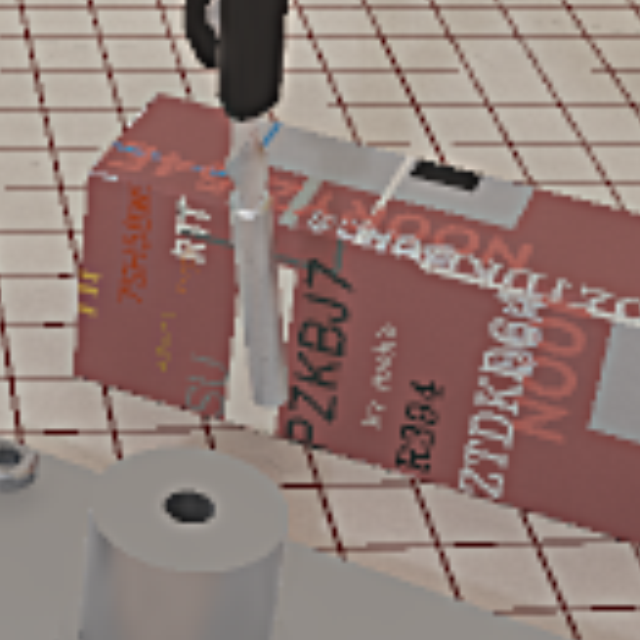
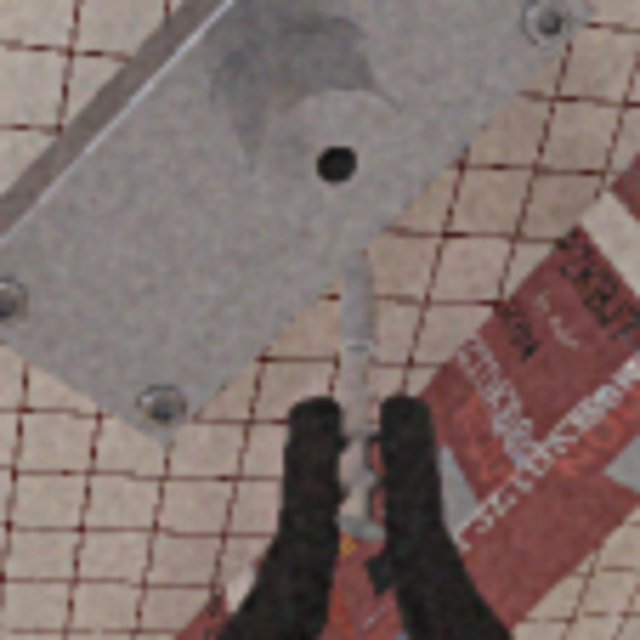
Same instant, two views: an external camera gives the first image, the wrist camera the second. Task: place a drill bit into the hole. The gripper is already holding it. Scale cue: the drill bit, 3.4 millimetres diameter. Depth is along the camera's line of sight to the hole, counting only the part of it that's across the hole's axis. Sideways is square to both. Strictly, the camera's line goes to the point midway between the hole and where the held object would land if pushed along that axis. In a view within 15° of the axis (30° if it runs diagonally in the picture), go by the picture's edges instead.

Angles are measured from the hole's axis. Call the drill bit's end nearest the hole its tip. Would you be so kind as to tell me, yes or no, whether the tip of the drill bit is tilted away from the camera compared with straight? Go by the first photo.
Yes
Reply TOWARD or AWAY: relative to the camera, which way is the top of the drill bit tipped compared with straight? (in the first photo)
TOWARD
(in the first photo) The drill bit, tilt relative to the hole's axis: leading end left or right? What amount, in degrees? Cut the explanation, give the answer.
Right, 8.1°
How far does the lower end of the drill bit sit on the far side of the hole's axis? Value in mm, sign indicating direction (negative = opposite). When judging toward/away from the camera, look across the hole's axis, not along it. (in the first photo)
+2.1
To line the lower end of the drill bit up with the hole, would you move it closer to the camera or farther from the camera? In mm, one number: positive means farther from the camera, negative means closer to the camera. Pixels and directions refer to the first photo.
-2.1
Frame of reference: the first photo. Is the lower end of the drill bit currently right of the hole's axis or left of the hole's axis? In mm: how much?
Right, 6.0 mm
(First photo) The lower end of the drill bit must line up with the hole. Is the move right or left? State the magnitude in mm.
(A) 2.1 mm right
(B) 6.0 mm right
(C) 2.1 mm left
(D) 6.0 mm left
D
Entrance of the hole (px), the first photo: [189, 507]
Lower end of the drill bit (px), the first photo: [270, 394]
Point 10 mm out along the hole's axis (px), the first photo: [199, 419]
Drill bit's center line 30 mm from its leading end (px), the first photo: [247, 176]
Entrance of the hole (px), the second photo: [336, 164]
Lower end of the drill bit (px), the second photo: [358, 271]
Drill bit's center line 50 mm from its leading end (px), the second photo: [360, 462]
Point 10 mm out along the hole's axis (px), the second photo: [360, 208]
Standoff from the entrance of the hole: 12.2 mm
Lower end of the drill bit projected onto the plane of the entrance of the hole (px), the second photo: [330, 215]
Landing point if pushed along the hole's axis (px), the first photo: [256, 501]
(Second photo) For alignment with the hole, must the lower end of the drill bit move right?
Yes
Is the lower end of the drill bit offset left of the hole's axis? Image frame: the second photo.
Yes
